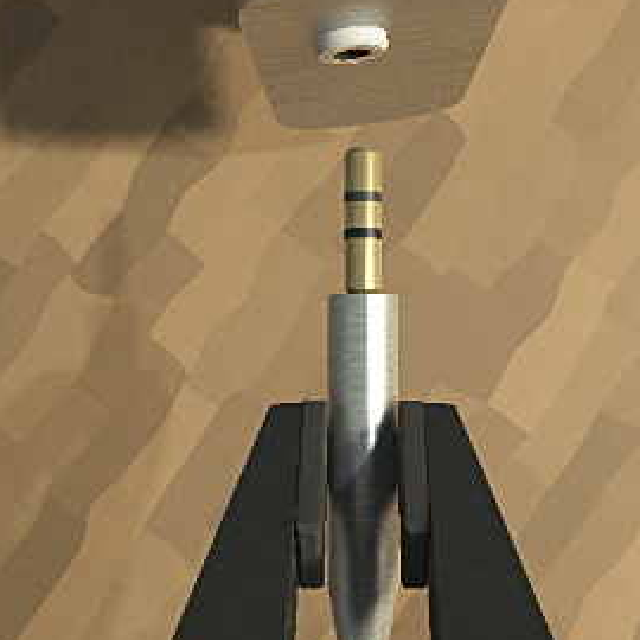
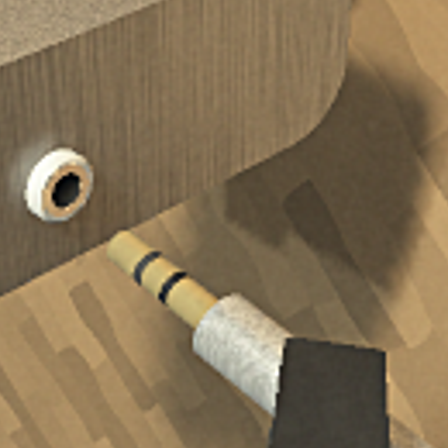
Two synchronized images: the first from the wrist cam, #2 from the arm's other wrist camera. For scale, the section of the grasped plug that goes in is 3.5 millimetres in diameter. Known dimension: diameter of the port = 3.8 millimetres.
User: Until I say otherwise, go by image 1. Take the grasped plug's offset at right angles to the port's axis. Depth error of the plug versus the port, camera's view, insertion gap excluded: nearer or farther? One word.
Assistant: nearer

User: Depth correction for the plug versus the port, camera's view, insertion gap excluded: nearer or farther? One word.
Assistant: farther

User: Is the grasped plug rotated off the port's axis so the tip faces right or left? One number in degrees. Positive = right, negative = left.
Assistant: 7
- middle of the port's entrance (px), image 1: (351, 54)
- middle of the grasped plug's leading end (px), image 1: (362, 149)
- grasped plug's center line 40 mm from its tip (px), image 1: (362, 569)
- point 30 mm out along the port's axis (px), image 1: (390, 358)
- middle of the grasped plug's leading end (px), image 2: (117, 242)
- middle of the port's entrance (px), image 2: (66, 190)
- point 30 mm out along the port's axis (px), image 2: (288, 330)
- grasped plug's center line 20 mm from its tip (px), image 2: (266, 362)
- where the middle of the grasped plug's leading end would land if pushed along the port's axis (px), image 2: (50, 199)
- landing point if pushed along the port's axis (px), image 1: (349, 48)

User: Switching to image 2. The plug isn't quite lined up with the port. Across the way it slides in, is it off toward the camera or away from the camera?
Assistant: toward

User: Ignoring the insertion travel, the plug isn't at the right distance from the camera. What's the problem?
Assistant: It's too close to the camera.
